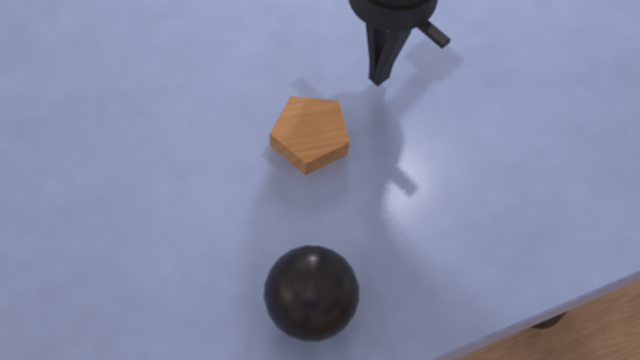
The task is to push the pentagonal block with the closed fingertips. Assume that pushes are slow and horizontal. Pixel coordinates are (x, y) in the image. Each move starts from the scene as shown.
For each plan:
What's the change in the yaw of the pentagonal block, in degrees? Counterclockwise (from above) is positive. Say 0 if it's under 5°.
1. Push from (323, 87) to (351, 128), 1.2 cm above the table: -36
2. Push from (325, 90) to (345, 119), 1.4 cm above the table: -31
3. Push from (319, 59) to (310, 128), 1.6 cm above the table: 0
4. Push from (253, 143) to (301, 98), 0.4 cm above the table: -15
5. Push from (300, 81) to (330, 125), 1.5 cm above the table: -34
